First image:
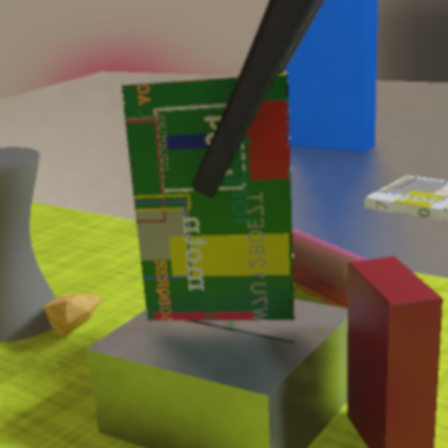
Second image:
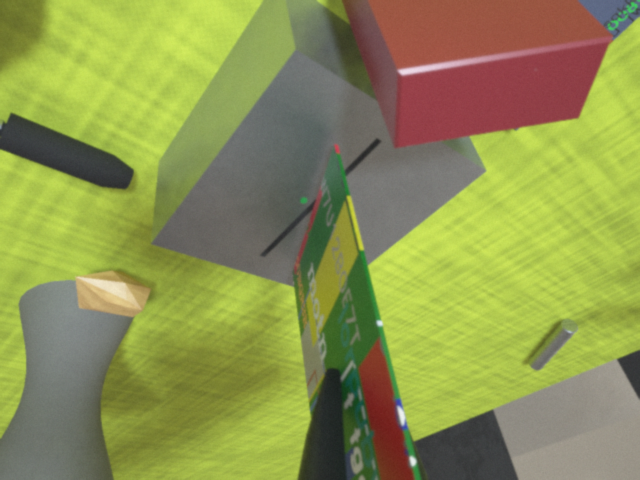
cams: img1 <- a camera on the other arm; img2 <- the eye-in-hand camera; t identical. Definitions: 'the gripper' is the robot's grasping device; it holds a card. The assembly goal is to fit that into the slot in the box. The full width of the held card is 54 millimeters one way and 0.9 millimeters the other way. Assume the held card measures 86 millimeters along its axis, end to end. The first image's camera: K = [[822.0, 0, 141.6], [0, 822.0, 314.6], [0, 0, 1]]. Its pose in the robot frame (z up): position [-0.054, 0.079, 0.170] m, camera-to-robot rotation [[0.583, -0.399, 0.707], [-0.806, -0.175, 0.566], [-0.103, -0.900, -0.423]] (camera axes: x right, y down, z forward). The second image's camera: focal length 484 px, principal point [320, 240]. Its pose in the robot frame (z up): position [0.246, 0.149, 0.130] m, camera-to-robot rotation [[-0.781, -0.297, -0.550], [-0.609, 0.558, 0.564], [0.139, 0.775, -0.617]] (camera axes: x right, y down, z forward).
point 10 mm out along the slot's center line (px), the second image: [319, 231]
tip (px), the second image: [311, 217]
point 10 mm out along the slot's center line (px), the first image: [224, 303]
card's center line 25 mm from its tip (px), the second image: [324, 290]
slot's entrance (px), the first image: [226, 328]
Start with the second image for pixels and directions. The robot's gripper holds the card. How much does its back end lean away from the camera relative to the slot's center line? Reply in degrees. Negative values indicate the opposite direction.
0
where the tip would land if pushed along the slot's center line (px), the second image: [310, 209]
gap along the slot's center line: 3 mm
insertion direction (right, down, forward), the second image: [-0.14, -0.77, 0.62]
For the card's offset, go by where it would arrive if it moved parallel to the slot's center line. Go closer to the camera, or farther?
Closer.
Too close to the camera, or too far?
Too far.
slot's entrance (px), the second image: [314, 204]
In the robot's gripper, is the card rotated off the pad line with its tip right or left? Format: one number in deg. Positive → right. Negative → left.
-15
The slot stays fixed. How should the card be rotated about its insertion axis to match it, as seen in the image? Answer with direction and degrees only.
clockwise 24 degrees
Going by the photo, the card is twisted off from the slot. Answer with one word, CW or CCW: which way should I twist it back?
CW
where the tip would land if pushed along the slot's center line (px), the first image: [220, 327]
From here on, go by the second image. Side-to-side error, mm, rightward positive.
-1 mm
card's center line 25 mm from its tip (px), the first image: [215, 256]
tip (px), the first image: [219, 320]
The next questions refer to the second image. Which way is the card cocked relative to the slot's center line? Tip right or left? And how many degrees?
0°
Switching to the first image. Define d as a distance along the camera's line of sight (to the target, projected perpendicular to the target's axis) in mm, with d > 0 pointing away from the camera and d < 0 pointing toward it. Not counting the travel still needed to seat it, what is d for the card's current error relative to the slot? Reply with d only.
1
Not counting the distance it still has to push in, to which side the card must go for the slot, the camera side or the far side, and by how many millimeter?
To the camera side, 1 mm.
